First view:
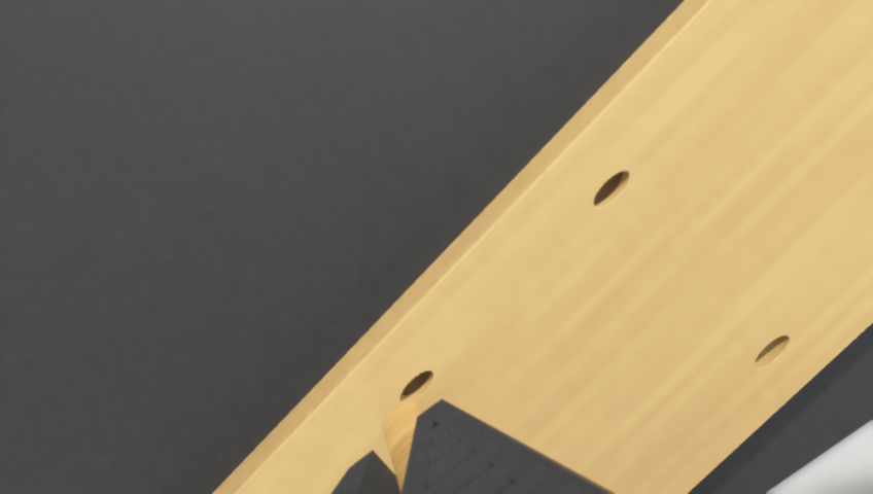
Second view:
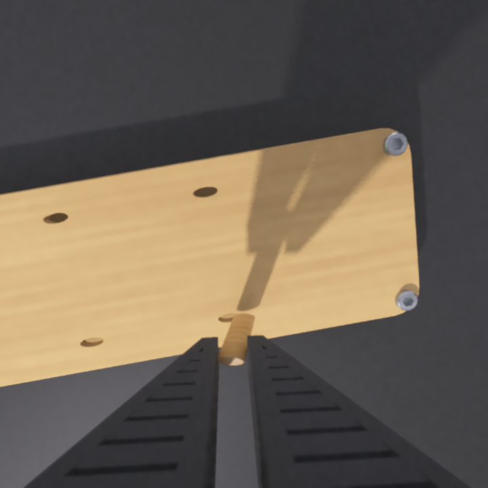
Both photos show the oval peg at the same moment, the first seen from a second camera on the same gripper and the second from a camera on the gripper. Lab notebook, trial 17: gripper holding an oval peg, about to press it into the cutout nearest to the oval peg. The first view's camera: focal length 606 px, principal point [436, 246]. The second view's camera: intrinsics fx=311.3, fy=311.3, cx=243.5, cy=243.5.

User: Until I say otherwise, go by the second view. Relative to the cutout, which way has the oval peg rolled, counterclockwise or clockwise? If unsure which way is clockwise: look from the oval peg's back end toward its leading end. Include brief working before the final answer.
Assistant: Across its leading end, its midline runs from [234, 316] to [254, 317]
Matched to the cutout, that would run from [234, 317] to [254, 315]
So it's rolled about 9° clockwise
So: clockwise
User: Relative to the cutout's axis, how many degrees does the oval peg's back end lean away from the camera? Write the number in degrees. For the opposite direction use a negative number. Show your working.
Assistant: Leading end at [244, 316]
20 mm back along its center line: [233, 349]
If it were straight, that would be at [248, 348]
The difference has a component of 0.8 px farther from the camera
At about 3.49 px/mm, that's 0.8 / 3.49 = 0.2 mm
Its back end leans asin(0.2 / 20) = 1° that way, so its leading end points closer to the camera
So: +1
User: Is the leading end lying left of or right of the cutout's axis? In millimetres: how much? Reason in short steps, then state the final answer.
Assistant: Leading end at [244, 316], cutout at [229, 317]
Gap along the axis ≈ 2.0 mm
Pushed straight in, it lands at [244, 314]
Its miss has a component of 14.6 px right
Scale that way ≈ 3.02 px/mm
Offset = 14.6 / 3.02 = 4.8 mm
So: right, 4.8 mm
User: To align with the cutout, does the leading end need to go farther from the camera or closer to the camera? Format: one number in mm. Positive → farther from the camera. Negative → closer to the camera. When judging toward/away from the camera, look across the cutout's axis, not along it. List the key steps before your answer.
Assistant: The second view: leading end at [244, 316], cutout at [229, 317]
The first view: leading end at [398, 413], cutout at [416, 387]
Let g be the gap along the axis, d the offset away from the second view's camera, and s the offset to the right in the second view
s ≈ 4.9 mm
In the second view it looks -0.2 mm out along the axis: 0.41 g + 0.91 d - 0.05 s = -0.2
In the first view it looks 4.1 mm out along the axis: 0.42 g - 0.73 d + 0.54 s = 4.1
Solving: g = 2.0 mm, d = -0.8 mm
So: +0.8
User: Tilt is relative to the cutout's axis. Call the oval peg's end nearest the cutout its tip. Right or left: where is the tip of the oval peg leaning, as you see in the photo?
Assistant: right
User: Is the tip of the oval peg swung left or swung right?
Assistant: It's swung right.
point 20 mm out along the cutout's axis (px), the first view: [420, 450]
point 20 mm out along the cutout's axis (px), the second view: [229, 348]
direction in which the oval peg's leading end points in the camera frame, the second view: [0.14, -0.21, 0.97]
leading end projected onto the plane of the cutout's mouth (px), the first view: [398, 408]
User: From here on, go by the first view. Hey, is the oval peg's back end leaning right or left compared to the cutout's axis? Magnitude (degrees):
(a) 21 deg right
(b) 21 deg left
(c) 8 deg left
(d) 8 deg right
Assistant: d
